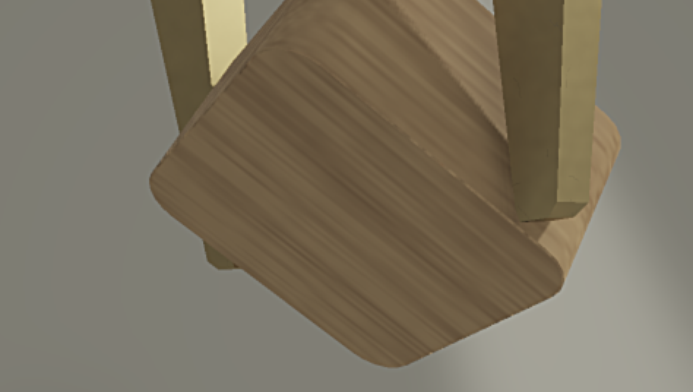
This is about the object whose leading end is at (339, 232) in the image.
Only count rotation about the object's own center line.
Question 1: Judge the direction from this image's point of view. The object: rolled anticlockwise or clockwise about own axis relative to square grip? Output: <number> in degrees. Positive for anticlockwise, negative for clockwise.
+18
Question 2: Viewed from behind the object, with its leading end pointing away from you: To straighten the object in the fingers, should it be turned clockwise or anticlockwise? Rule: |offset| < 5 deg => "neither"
Anticlockwise
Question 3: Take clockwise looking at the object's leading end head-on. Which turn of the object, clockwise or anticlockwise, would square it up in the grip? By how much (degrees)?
Clockwise, 18 deg
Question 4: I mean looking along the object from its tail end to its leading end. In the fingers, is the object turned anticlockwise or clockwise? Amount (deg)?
Clockwise, 18 deg
